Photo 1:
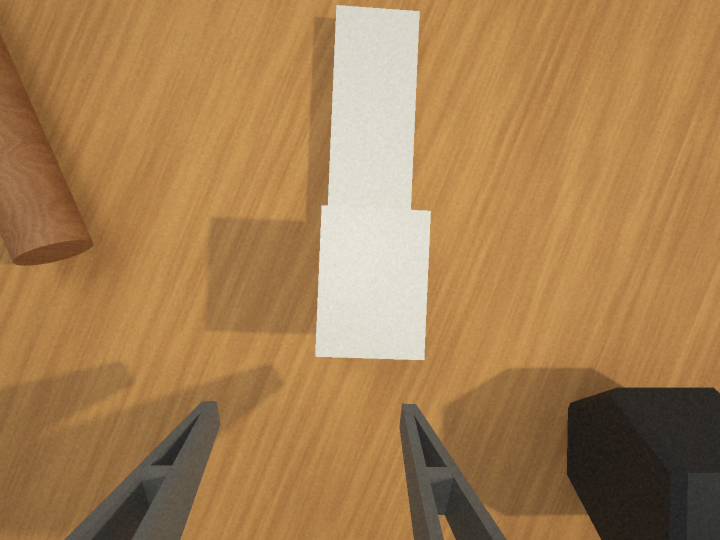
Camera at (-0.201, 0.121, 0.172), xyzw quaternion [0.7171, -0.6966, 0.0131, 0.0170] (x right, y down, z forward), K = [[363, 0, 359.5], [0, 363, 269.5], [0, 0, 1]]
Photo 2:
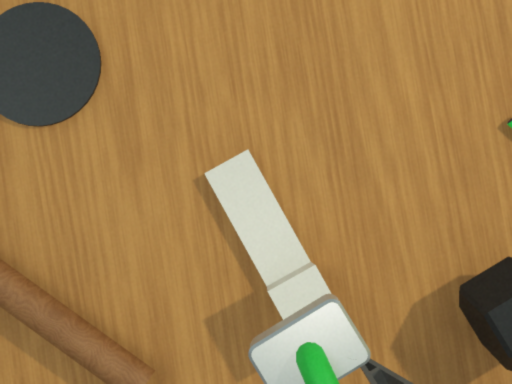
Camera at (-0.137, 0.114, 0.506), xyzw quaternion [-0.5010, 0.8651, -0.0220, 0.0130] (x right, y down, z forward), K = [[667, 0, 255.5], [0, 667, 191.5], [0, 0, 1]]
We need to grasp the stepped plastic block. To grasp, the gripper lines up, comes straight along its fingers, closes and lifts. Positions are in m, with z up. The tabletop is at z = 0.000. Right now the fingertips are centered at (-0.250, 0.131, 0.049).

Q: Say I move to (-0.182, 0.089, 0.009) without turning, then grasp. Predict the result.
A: A finger hits the stepped plastic block on the way in.
